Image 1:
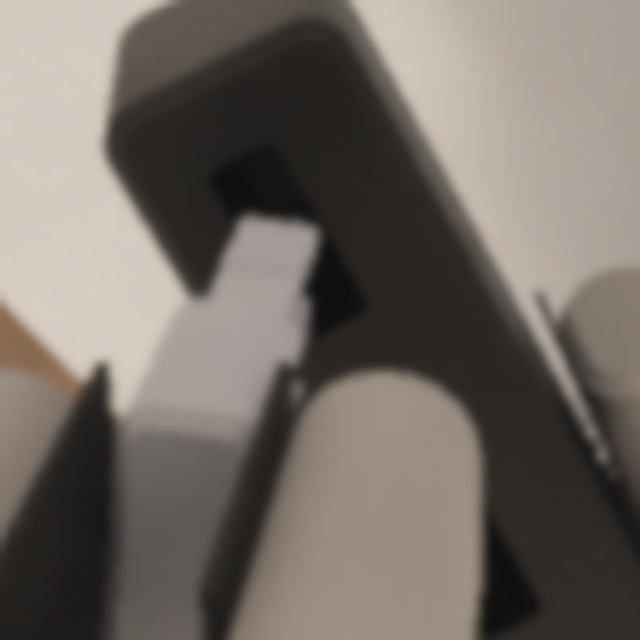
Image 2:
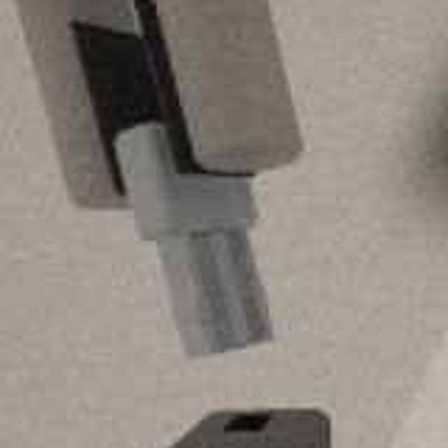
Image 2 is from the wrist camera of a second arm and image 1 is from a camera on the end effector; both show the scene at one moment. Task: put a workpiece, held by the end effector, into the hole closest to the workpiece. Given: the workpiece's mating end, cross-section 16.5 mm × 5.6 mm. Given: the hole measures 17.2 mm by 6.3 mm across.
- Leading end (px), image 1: x=271, y=310
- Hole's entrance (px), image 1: x=289, y=243
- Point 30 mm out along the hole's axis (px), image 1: x=307, y=403
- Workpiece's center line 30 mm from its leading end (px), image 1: x=190, y=525
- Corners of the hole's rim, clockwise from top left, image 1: x=204, y=174, x=273, y=138, x=372, y=309, x=305, y=344
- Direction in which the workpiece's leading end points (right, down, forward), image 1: [0.03, -0.33, 0.94]
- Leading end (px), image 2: x=232, y=349
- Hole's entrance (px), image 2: x=248, y=422
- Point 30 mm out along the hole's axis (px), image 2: x=239, y=231
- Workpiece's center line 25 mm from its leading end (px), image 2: x=192, y=191
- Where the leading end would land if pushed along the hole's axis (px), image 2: x=235, y=422
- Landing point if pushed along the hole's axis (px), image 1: x=267, y=254

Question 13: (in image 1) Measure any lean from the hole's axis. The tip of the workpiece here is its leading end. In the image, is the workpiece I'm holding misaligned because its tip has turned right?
Yes

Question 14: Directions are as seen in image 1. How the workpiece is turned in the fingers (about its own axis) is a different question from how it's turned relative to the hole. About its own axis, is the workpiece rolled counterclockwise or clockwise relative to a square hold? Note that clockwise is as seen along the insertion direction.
Clockwise

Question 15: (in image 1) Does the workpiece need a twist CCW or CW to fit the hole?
It needs a 34° twist CCW.

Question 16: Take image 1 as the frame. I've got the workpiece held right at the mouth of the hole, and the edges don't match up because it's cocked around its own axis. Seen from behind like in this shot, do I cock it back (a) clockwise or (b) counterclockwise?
b
